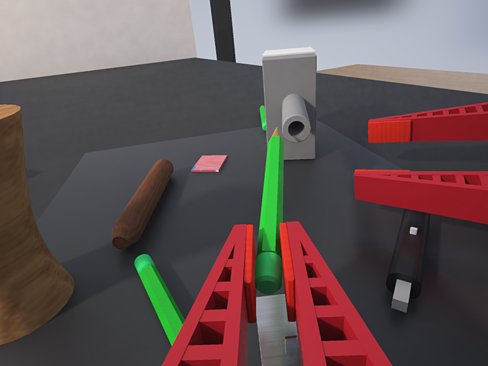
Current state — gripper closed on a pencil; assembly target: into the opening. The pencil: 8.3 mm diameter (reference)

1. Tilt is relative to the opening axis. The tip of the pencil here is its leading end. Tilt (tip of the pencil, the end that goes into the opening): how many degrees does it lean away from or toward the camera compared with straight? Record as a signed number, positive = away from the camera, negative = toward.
-7°
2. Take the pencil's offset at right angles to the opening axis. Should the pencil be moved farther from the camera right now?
Yes
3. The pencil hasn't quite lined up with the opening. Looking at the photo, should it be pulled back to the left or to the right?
It should be pulled back to the right.
